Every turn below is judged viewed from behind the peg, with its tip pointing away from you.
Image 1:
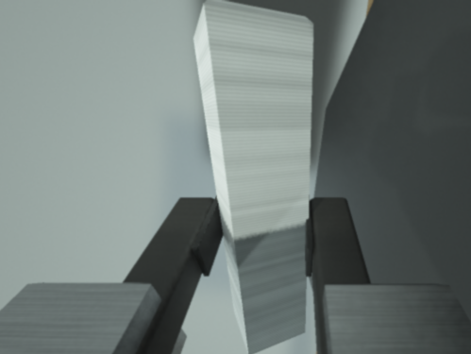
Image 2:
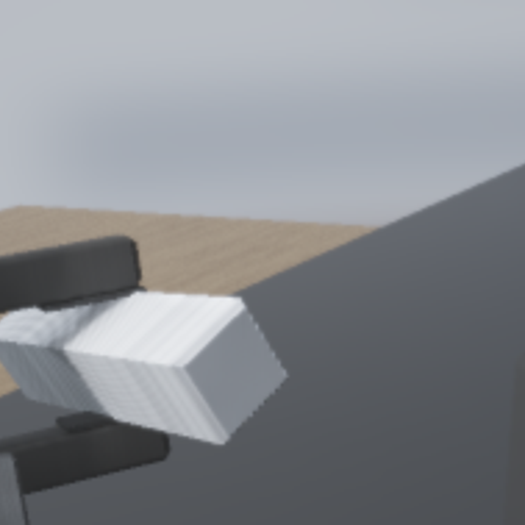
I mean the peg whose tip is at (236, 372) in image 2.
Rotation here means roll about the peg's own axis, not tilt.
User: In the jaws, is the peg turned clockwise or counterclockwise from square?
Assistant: clockwise
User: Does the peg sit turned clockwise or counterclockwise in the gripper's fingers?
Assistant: clockwise
